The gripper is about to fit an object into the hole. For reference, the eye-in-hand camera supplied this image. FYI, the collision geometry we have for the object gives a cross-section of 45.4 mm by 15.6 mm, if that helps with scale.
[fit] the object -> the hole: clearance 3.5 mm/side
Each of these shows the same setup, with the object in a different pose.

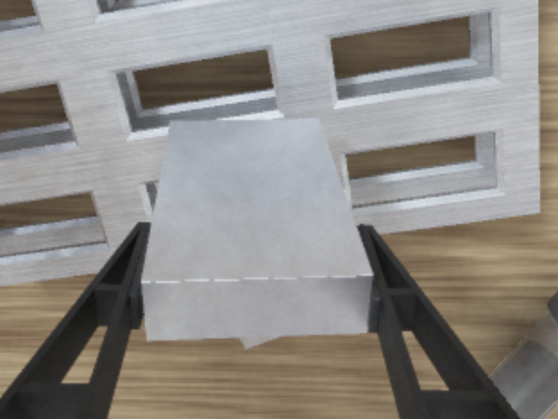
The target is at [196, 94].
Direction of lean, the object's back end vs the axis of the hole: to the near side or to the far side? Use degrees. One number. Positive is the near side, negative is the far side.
-3
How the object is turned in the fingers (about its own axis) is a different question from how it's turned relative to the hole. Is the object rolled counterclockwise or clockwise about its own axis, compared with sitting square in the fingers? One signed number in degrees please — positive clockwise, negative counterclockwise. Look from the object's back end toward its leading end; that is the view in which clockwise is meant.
0
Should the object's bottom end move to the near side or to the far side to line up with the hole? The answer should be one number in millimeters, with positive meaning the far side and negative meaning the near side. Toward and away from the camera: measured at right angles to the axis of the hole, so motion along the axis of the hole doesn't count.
-5.4
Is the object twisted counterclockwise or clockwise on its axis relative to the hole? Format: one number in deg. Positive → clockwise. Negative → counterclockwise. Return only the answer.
10
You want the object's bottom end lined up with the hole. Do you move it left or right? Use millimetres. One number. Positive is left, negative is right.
17.8
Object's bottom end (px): [244, 141]

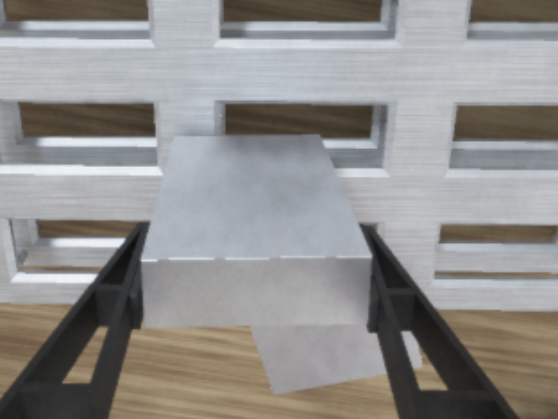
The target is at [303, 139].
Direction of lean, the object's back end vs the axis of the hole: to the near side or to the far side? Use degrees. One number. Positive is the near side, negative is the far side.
5
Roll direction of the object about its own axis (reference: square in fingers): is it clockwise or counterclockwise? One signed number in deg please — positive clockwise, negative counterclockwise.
0
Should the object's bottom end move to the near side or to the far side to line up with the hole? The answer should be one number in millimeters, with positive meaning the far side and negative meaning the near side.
-4.2
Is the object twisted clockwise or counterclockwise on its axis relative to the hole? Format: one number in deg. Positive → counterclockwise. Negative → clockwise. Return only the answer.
0
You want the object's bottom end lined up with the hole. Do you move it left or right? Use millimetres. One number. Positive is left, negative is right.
-18.2
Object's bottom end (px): [247, 158]

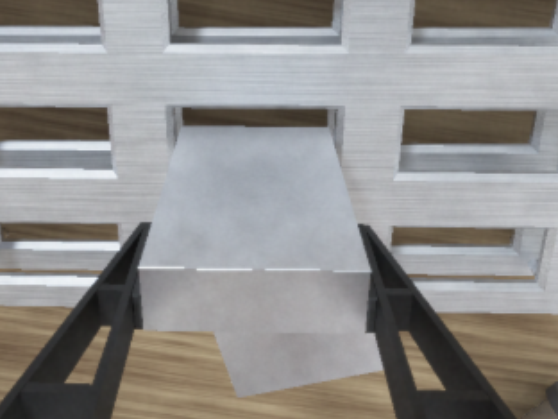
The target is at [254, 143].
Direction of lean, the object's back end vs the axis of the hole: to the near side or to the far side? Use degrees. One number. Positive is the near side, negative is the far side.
0
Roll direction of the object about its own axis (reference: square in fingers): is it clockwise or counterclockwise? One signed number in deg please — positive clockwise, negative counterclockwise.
0
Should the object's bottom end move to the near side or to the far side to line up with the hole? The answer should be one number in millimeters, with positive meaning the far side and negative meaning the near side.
0.0
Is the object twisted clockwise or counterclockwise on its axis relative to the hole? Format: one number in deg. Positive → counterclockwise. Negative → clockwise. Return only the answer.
0
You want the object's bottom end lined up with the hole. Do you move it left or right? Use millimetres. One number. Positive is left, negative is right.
0.0
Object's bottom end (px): [254, 149]

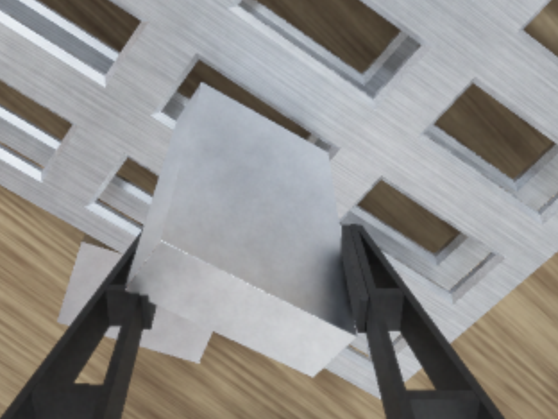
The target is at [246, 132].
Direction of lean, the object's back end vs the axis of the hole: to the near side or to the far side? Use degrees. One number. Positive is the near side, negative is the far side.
-4
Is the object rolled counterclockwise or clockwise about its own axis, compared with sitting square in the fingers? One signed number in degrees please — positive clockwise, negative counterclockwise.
32
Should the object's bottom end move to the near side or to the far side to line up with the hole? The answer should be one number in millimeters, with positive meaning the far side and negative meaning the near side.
2.3
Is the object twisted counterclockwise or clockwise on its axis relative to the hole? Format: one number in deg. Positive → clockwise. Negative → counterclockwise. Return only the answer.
-4
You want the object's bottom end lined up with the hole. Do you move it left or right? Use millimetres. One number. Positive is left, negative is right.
2.1
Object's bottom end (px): [252, 136]

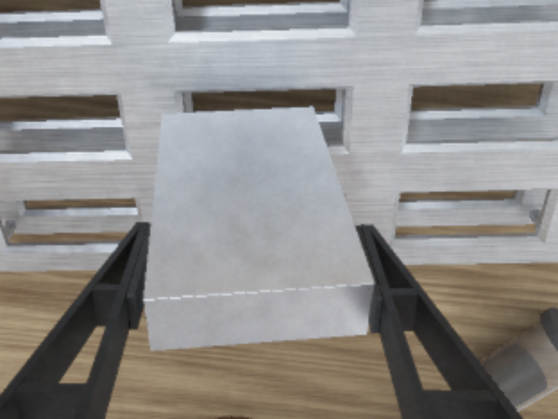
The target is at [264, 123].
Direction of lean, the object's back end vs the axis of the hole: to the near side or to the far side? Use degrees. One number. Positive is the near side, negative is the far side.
0
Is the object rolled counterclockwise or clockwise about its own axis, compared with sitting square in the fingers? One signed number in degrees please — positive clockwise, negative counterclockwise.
0
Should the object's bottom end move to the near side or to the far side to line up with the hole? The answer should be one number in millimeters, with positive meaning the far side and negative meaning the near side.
3.3
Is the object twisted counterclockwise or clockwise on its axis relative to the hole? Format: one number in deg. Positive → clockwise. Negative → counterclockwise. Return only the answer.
2
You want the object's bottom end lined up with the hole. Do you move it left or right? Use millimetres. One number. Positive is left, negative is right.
-8.2
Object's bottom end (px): [238, 131]

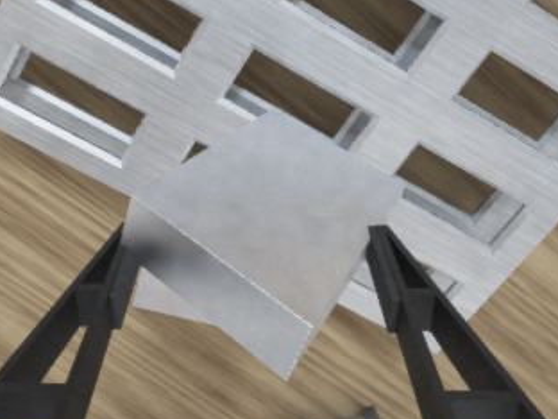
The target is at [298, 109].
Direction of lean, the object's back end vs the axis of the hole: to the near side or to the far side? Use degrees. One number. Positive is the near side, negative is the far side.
11
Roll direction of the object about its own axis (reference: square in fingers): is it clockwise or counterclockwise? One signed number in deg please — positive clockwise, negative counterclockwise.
19
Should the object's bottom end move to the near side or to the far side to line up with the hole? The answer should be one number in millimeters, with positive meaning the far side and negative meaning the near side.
-2.7
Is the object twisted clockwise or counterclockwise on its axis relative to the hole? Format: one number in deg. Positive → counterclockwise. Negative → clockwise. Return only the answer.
13
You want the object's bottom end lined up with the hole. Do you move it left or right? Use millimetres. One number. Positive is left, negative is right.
5.3
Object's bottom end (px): [326, 165]

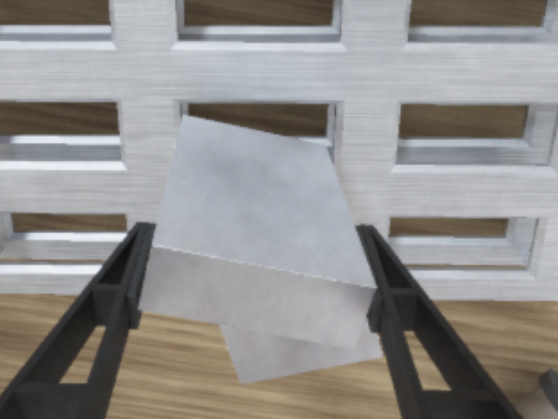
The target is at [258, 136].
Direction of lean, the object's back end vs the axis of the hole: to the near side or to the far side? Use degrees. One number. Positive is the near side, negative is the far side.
1
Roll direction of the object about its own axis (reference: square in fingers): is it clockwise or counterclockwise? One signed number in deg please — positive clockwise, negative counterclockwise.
13
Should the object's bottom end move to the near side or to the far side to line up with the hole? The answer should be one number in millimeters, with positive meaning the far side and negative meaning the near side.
0.5
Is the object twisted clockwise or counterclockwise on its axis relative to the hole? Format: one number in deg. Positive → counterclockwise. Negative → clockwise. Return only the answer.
-13
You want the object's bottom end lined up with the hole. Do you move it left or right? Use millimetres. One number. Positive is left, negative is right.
-2.9
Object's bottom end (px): [249, 152]

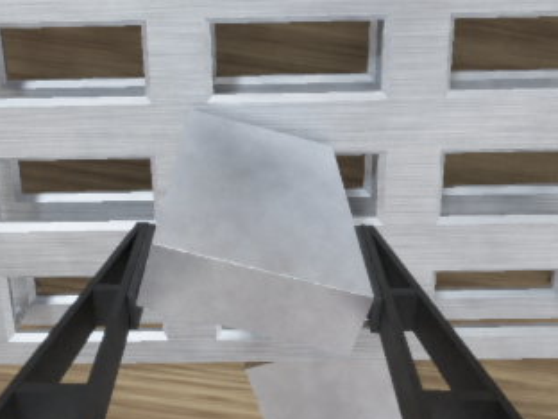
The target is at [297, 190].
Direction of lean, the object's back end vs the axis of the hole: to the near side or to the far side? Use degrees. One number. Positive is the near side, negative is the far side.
-4
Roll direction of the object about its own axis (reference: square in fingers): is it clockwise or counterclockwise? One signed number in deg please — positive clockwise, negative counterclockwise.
16
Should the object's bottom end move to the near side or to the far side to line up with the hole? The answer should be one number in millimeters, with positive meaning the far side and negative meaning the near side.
16.4
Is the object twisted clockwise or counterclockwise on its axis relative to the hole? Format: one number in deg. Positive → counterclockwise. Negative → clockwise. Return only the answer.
-17
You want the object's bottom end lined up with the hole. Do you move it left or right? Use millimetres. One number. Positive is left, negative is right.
-12.1
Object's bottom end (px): [254, 149]
